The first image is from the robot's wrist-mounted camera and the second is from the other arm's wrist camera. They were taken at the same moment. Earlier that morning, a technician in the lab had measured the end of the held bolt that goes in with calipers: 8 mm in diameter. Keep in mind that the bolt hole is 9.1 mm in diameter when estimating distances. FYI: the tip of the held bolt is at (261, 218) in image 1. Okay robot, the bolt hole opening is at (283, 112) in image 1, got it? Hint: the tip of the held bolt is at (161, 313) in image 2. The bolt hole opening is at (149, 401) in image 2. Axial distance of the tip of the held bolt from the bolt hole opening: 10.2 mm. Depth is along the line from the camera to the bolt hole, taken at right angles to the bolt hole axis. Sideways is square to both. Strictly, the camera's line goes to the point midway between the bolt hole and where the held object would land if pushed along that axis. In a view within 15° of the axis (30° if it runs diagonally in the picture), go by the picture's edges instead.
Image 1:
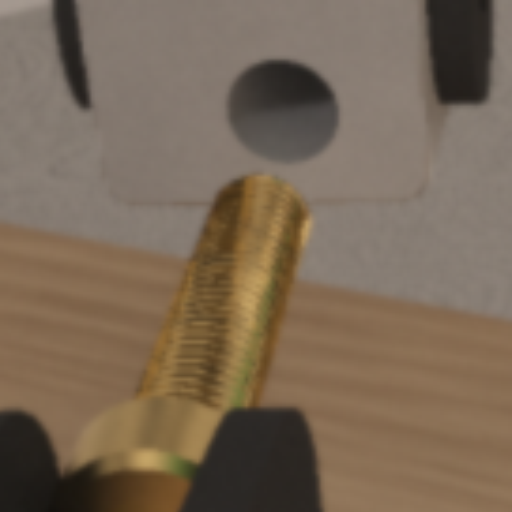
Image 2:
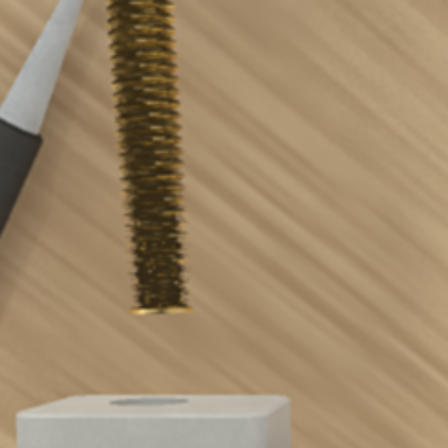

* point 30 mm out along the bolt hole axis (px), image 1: (212, 271)
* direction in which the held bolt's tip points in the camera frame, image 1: [-0.03, -0.46, 0.89]
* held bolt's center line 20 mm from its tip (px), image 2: (149, 141)
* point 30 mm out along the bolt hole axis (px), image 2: (139, 138)
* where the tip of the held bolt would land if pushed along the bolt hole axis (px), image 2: (164, 397)
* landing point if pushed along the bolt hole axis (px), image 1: (282, 167)
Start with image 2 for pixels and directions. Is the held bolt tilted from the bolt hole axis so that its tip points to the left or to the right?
right
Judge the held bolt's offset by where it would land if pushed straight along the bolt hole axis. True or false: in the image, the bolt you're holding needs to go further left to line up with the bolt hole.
True
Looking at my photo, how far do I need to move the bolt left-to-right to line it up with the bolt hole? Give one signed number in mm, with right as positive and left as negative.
-1.8 mm
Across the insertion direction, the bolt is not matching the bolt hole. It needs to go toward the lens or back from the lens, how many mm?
Toward the lens, 4.6 mm.
